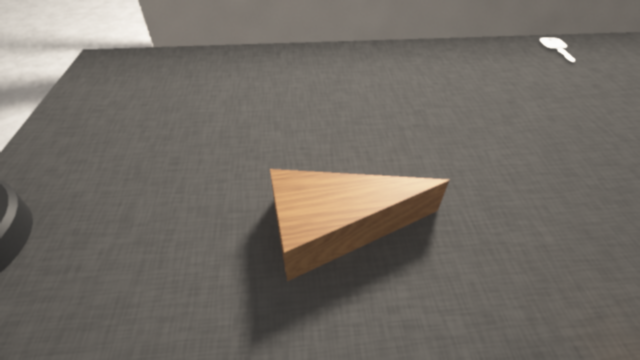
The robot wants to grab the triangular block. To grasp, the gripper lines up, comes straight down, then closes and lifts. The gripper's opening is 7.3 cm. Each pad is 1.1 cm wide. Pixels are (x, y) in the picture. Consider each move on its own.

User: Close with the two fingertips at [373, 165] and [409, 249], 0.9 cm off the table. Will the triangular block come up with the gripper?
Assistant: Yes

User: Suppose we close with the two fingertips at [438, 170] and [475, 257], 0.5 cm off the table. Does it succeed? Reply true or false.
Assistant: false

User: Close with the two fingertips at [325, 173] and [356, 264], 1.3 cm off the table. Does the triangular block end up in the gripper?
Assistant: Yes.

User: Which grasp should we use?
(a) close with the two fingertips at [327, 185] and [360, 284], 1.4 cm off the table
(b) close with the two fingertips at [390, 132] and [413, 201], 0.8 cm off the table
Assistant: (a)

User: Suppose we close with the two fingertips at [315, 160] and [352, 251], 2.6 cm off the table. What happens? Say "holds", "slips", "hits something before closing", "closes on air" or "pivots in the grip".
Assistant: holds

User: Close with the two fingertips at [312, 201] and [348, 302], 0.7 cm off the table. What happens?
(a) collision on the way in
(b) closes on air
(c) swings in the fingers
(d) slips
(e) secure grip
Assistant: a
